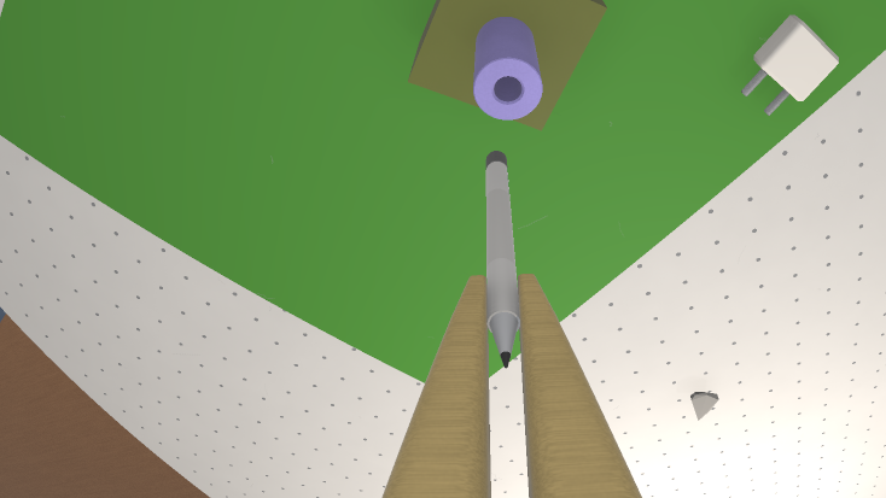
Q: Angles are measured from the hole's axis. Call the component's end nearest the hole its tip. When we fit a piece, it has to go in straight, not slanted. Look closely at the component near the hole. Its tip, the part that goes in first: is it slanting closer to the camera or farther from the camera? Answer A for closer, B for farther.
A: B
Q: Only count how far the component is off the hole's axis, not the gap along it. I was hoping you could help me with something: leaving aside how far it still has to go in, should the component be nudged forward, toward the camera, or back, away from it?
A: forward
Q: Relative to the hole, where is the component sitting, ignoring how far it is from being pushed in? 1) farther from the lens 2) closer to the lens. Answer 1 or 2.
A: 1
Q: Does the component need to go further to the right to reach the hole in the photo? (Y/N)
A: Y
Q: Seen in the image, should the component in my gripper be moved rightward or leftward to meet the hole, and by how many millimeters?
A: Rightward, 5.0 mm
